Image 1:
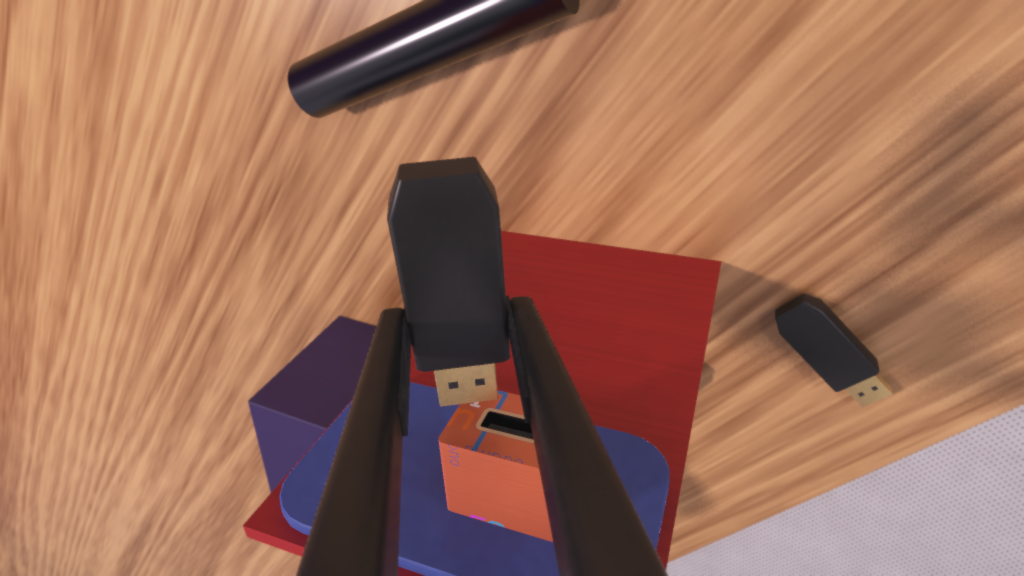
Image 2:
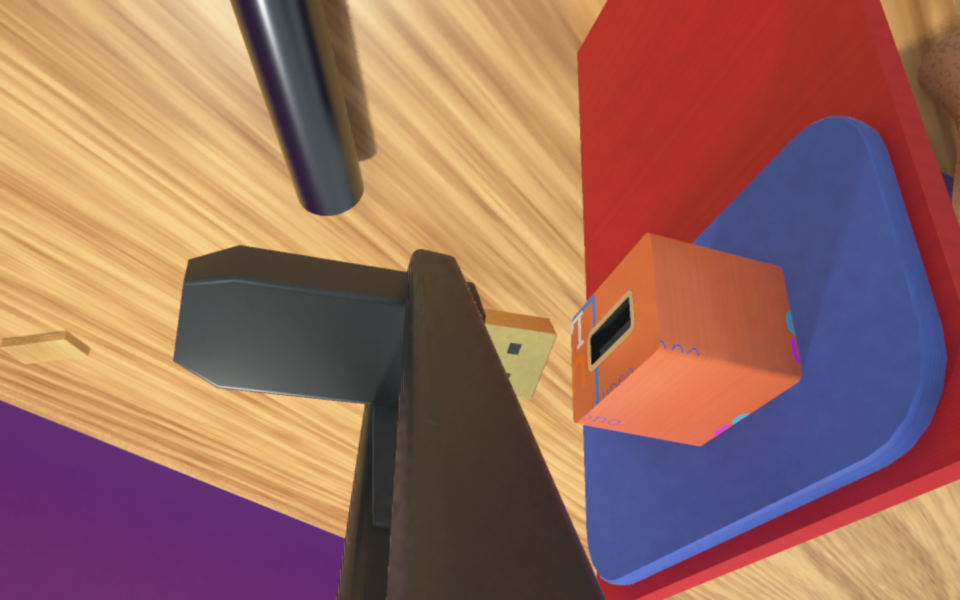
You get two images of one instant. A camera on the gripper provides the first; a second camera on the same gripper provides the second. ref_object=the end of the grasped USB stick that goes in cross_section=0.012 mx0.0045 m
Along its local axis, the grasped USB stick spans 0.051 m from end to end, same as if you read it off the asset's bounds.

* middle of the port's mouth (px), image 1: (511, 425)
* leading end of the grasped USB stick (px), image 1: (468, 395)
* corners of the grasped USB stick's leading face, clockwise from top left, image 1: (439, 391), (496, 384), (498, 400), (440, 407)
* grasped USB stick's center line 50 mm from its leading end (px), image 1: (438, 173)
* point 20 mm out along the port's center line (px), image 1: (508, 349)
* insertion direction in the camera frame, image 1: [0.03, 0.85, 0.52]
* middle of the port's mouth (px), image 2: (609, 332)
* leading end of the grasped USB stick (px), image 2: (541, 359)
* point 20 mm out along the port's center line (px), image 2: (478, 303)
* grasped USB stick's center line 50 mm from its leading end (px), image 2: (188, 311)
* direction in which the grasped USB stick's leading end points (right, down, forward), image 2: [0.94, 0.15, 0.30]
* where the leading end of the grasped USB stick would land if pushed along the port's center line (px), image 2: (584, 368)
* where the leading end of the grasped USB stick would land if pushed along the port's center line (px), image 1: (471, 421)

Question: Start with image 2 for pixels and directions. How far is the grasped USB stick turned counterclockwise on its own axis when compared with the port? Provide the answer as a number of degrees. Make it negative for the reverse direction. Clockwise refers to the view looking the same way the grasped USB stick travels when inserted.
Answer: 27

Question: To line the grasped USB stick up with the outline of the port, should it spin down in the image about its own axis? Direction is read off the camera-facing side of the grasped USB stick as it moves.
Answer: yes

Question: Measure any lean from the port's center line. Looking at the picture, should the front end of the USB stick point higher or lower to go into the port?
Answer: lower

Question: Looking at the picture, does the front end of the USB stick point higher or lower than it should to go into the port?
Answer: higher

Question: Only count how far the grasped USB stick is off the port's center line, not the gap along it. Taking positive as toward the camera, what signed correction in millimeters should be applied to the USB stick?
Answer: +6.5 mm

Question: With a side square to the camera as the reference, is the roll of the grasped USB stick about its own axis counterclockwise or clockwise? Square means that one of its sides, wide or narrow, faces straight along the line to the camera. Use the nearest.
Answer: clockwise

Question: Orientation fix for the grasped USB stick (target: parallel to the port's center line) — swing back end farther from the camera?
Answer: yes

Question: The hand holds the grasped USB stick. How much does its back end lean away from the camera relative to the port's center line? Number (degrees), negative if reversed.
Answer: -3

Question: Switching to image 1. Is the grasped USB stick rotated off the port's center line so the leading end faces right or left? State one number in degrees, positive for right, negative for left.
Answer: 2

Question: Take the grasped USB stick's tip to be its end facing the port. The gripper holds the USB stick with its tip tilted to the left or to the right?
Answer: The tip is tilted to the right.

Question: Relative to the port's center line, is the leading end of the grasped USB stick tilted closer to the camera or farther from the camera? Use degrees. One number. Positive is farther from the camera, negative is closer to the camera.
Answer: 4

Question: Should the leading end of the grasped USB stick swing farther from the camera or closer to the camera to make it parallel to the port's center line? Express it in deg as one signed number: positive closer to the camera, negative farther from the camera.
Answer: 4

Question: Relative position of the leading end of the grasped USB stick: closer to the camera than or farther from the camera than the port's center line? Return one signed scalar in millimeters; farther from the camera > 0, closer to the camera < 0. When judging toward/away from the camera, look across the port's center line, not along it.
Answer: 2.2

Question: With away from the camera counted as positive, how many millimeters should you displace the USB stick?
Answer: -2.2 mm
